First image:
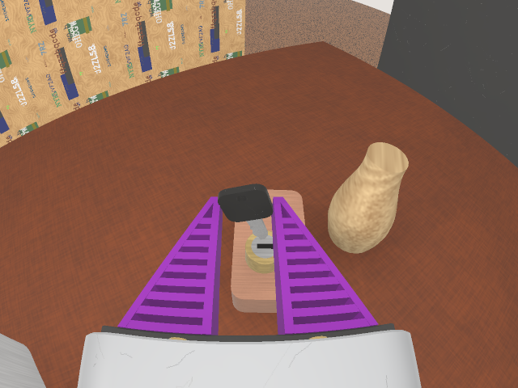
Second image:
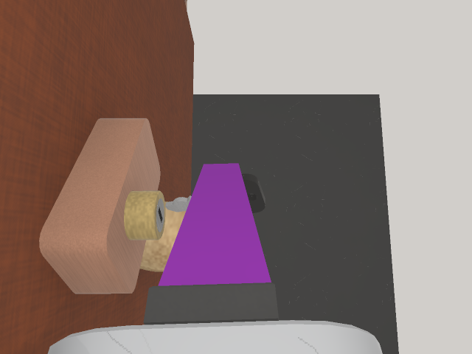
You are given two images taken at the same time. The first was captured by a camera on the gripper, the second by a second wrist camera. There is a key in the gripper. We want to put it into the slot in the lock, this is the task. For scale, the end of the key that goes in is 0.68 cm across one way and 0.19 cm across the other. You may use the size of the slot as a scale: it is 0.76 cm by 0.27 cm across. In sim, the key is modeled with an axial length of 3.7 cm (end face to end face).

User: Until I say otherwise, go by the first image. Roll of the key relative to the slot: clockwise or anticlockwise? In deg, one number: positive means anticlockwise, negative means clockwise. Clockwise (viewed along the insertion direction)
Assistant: 2
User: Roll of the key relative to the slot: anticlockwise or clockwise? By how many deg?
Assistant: 2° anticlockwise
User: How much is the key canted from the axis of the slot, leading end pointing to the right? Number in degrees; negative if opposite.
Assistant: 15
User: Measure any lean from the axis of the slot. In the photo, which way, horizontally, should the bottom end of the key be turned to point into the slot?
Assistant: Left
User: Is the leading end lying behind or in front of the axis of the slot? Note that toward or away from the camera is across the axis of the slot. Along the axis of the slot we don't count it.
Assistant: behind
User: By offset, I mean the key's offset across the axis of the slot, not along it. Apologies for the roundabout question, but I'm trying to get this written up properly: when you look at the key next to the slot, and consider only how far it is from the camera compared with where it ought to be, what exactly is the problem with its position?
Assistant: It's too far from the camera
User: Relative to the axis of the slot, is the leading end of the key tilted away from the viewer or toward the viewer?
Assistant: away
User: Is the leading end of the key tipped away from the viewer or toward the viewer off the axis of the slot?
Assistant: away
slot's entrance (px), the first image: (265, 246)
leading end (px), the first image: (262, 237)
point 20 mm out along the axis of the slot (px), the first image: (267, 221)
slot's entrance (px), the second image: (160, 215)
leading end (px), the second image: (166, 205)
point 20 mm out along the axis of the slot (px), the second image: (212, 215)
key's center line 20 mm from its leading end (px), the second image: (216, 199)
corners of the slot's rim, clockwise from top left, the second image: (159, 206), (162, 218), (161, 223), (158, 211)
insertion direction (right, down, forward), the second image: [-1.00, 0.00, 0.00]
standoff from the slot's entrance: 2.2 mm
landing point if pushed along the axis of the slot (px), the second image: (161, 205)
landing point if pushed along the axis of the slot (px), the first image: (262, 240)
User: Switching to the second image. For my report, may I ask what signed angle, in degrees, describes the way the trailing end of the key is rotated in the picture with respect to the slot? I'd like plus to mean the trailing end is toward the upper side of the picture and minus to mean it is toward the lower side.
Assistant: +7°
